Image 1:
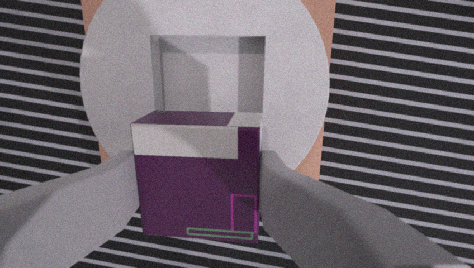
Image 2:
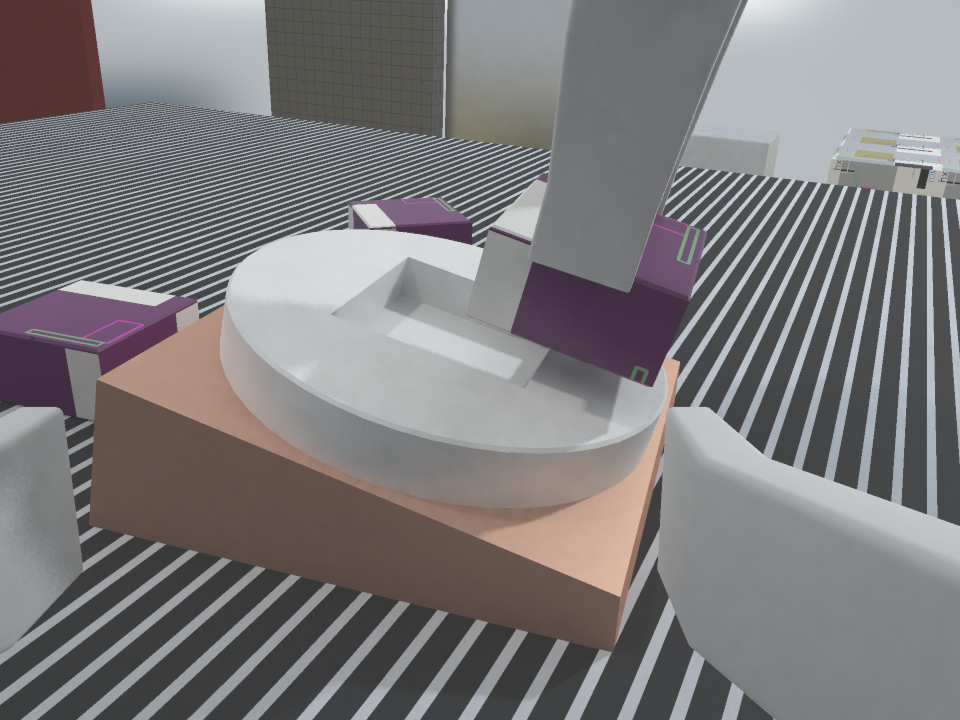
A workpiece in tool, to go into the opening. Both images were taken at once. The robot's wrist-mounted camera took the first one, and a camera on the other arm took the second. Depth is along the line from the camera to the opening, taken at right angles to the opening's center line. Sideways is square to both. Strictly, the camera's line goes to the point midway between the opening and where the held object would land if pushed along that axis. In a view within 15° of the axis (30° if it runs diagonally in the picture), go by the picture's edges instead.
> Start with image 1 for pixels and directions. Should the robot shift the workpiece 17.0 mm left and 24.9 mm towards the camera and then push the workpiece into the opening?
Not yet. Tilt the workpiece's tail end 3° right and 3° towards the camera, pivoting on its leading end. Then make that move, and slide it straight in.
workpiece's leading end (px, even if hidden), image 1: (209, 161)
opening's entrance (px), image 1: (208, 93)
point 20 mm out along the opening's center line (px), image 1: (200, 100)
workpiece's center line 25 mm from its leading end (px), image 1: (195, 186)
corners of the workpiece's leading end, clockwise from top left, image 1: (157, 111), (260, 114), (258, 208), (165, 202)
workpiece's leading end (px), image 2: (577, 313)
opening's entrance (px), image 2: (459, 315)
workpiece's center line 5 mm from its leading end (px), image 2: (583, 297)
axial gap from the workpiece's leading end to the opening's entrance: 11.4 mm
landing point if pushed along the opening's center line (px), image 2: (564, 350)
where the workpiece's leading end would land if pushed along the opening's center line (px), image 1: (212, 153)
